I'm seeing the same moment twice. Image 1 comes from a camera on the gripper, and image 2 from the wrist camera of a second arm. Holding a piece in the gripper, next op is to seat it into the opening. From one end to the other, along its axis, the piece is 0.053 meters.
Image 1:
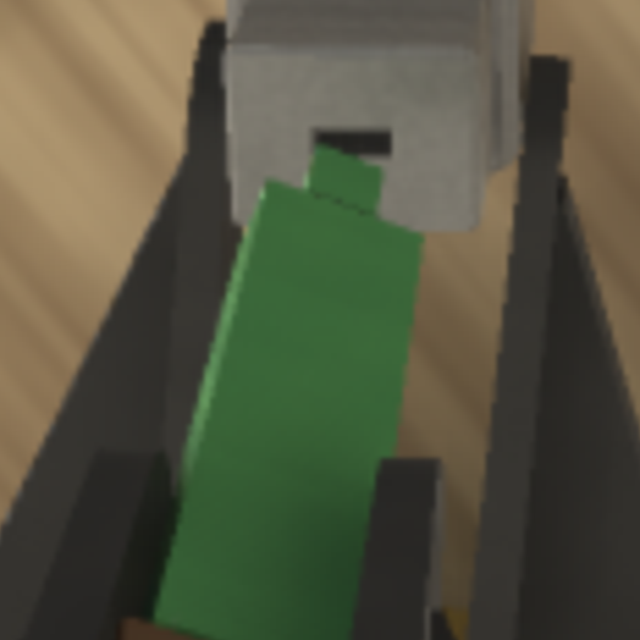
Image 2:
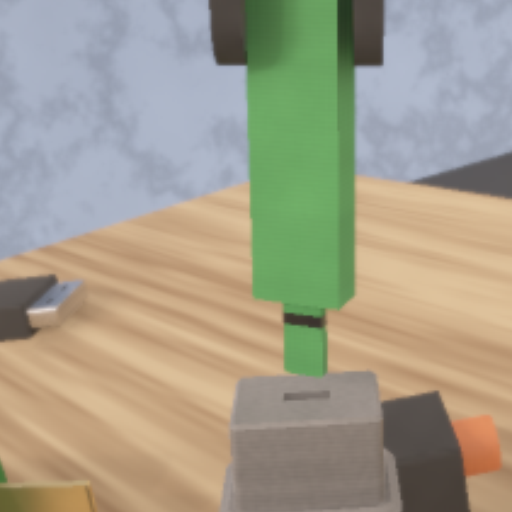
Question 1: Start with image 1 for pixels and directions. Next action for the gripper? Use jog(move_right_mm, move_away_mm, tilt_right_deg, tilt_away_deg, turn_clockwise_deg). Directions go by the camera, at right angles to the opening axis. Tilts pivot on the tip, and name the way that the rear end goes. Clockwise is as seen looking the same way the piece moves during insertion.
jog(0.0, 0.0, -2, 0, -23)
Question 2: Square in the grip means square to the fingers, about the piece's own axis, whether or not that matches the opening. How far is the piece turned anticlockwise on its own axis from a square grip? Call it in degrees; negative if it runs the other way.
-21
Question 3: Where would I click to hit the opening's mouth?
[352, 142]
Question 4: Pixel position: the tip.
[347, 164]
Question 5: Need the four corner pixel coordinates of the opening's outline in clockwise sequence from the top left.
[311, 128], [392, 129], [393, 157], [313, 156]
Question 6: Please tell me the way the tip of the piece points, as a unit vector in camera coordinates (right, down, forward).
[0.02, -0.34, 0.94]
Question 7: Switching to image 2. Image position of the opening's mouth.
[306, 395]
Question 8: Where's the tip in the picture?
[305, 372]
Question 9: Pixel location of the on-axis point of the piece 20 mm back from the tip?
[302, 155]
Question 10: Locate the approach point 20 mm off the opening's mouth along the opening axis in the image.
[296, 181]
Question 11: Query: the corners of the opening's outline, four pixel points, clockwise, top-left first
[283, 393], [329, 390], [330, 398], [283, 401]
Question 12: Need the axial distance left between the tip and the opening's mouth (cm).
0.23
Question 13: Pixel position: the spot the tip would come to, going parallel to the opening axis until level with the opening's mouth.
[307, 396]
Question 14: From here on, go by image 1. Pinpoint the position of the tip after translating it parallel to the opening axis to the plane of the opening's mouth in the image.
[353, 143]
